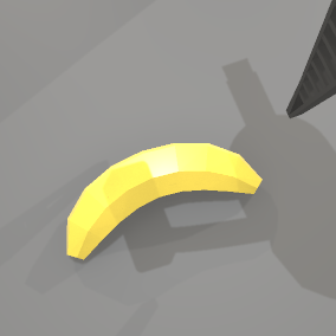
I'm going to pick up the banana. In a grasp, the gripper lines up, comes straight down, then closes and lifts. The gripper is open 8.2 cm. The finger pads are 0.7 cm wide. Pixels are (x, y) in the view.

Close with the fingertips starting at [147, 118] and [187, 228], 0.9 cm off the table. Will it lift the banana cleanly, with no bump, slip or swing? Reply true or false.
true
